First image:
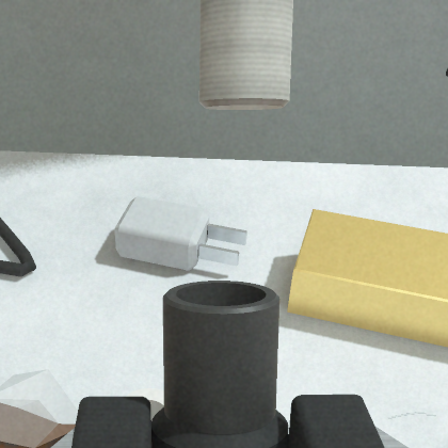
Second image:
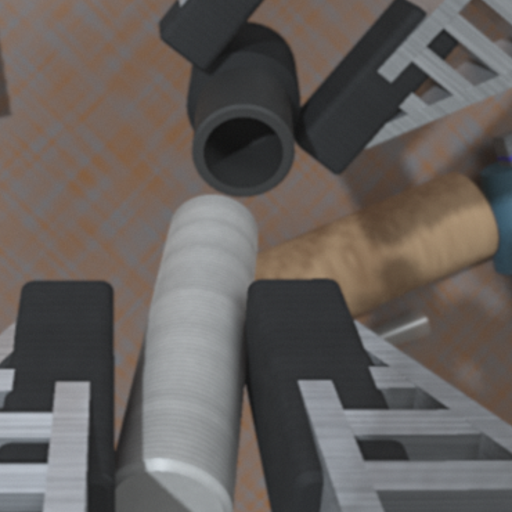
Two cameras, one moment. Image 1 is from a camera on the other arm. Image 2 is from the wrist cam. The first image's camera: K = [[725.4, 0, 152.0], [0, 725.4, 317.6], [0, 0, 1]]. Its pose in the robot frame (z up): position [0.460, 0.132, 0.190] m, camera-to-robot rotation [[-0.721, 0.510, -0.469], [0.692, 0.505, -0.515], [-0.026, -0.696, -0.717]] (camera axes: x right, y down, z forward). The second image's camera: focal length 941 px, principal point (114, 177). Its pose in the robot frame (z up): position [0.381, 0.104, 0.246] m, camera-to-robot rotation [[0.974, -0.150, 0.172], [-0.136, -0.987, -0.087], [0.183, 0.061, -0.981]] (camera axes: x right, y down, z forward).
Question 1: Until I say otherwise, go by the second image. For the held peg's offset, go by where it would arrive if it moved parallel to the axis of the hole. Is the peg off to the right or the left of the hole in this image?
The left
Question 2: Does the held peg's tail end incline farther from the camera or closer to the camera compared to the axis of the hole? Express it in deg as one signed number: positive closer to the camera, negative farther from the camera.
-3
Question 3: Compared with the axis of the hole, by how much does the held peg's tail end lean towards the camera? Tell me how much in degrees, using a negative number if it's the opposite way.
-3
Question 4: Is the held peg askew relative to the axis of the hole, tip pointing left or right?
Right
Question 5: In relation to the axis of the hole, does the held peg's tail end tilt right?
No
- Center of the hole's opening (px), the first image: (220, 293)
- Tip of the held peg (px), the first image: (243, 107)
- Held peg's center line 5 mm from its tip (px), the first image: (245, 56)
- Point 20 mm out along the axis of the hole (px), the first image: (222, 102)
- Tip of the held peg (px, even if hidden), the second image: (214, 230)
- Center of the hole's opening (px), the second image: (243, 153)
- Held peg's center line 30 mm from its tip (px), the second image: (180, 434)
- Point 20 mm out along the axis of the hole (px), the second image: (242, 233)
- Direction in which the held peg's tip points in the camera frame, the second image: [0.18, -0.49, 0.85]
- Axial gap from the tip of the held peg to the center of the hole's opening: 19.4 mm
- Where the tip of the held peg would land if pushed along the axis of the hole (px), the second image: (218, 152)
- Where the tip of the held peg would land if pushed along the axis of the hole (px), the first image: (240, 289)
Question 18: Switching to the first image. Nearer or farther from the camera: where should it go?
nearer
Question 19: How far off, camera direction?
2.0 mm too far from the camera.
